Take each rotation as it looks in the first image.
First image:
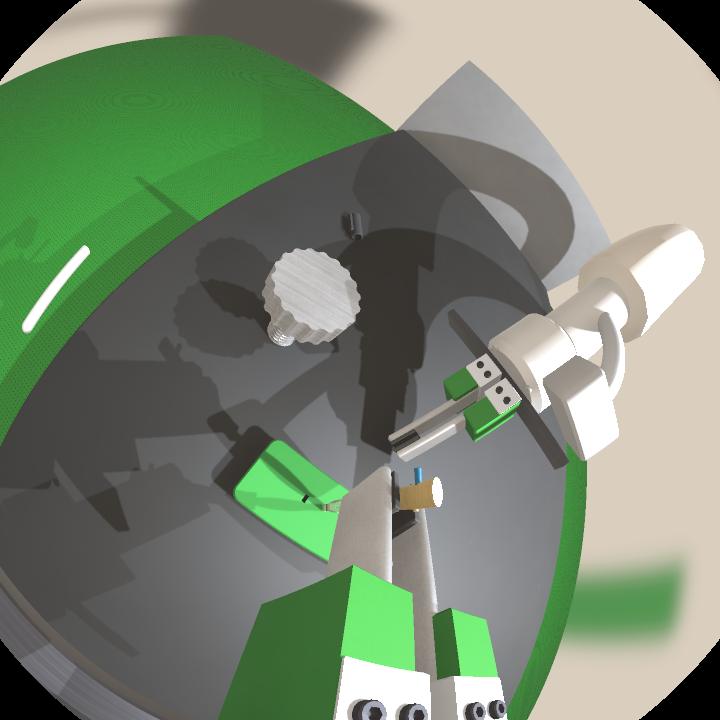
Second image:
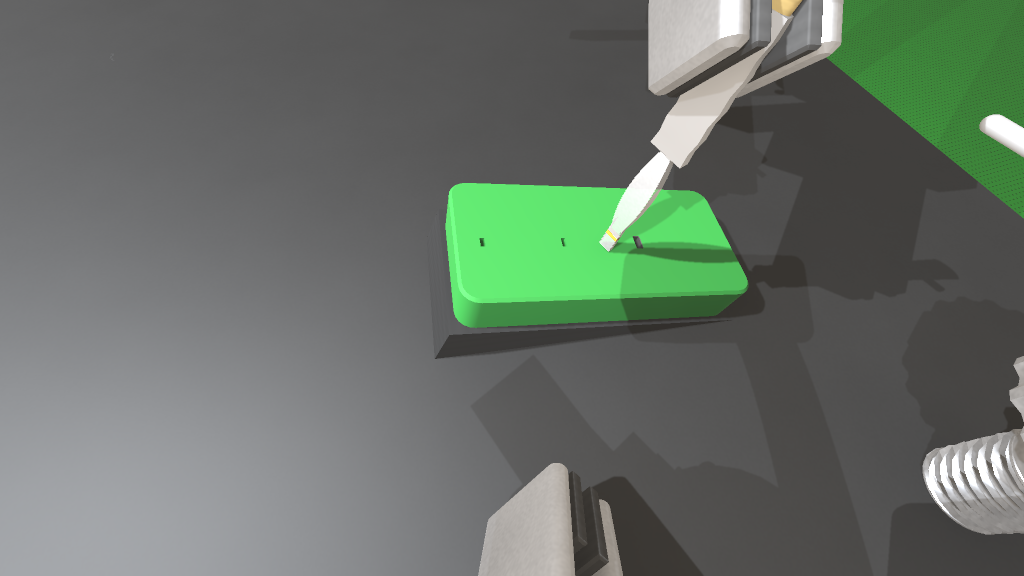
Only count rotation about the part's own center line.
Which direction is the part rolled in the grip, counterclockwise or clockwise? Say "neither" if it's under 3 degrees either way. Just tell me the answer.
counterclockwise
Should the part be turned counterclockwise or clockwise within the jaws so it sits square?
clockwise
